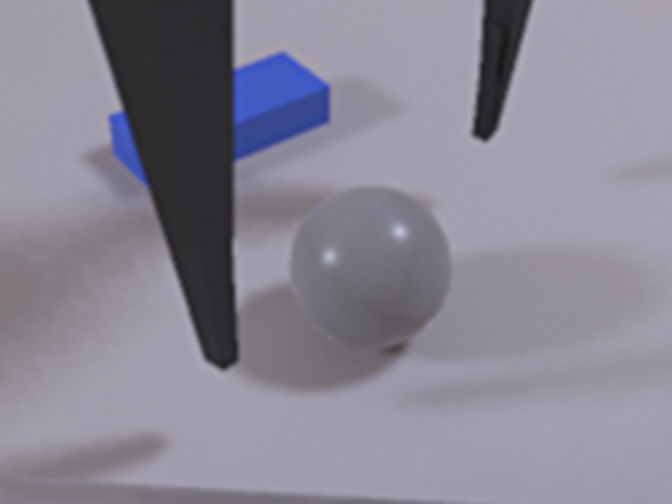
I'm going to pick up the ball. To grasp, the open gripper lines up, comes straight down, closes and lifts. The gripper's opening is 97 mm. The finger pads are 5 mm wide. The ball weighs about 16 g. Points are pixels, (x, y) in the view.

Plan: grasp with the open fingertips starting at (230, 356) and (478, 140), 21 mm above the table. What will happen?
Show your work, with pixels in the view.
Way in: clear.
The fingers overlap it by 16 mm from their tips.
Width at the pads: 35 mm
Once gripped, the pads press on it about 15° from head-on.
Weight: about 16 g
Center of mass: (370, 266), 5 mm horizontally from the middle of where it's gripped
The pads can hold that.
Answer: It's held firmly, and lifts cleanly.
